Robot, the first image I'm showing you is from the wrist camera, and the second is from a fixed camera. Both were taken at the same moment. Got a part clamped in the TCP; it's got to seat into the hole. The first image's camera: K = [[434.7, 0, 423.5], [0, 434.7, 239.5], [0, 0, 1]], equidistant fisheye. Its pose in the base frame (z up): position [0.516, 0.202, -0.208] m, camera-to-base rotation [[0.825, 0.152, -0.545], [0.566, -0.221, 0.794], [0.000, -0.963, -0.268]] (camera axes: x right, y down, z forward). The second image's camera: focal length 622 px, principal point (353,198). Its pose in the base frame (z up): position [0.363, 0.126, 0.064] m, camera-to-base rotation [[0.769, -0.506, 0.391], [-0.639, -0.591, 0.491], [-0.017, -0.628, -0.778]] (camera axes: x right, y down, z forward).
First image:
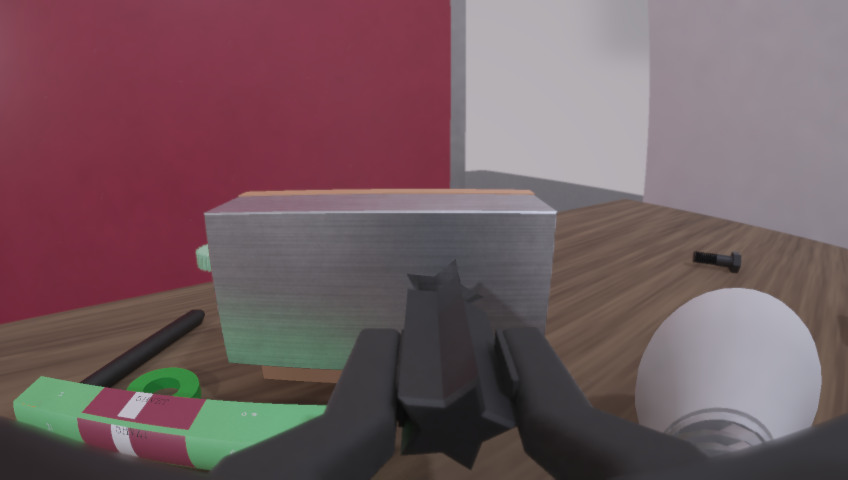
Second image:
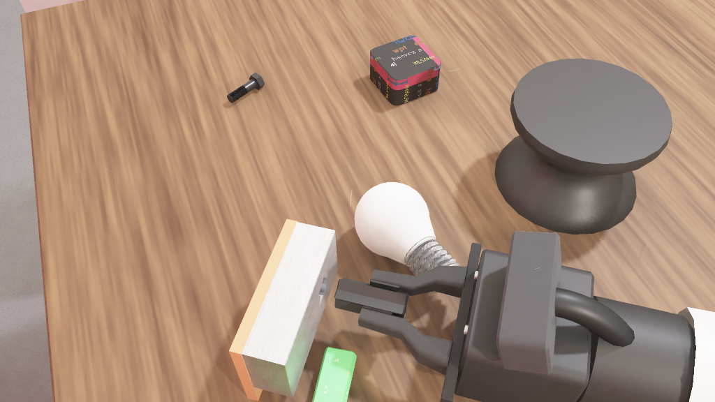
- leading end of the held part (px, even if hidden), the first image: (443,311)
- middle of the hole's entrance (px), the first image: (441,297)
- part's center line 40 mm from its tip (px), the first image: (454,429)
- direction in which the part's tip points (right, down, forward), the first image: [0.00, -0.27, 0.96]
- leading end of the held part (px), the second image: (337,291)
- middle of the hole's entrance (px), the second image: (323,288)
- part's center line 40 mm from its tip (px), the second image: (405,307)
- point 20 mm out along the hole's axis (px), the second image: (356,296)
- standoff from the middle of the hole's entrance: 9 mm
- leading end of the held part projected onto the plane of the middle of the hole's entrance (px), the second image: (323,287)
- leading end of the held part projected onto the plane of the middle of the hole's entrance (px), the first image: (441,296)
